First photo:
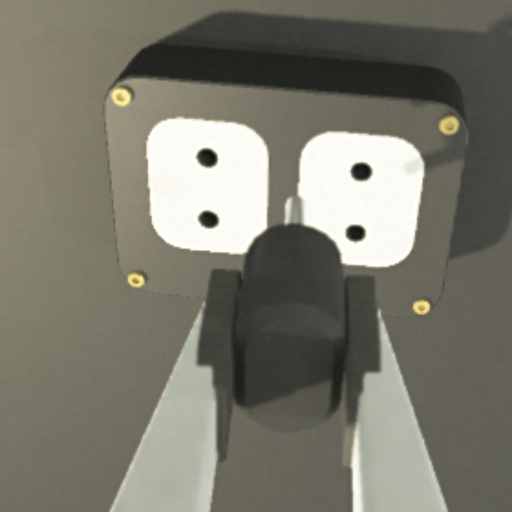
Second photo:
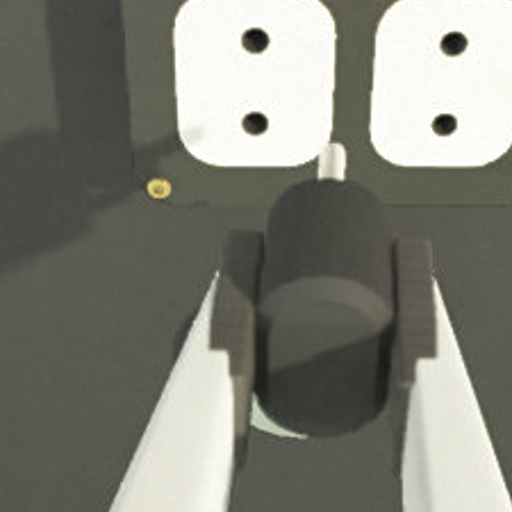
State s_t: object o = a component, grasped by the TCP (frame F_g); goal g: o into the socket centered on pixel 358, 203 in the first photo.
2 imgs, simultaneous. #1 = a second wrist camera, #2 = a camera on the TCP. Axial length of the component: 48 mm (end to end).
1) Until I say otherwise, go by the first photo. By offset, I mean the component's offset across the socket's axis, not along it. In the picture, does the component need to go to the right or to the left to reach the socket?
It needs to go to the right.

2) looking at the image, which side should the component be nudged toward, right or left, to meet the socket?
right

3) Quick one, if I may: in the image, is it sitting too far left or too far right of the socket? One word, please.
left

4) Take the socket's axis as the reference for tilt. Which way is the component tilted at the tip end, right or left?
Left

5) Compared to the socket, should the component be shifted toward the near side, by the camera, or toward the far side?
Toward the far side, 6.5 mm.

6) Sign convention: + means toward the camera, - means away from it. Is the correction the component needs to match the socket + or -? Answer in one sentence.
The correction is -.

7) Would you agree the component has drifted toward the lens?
Yes
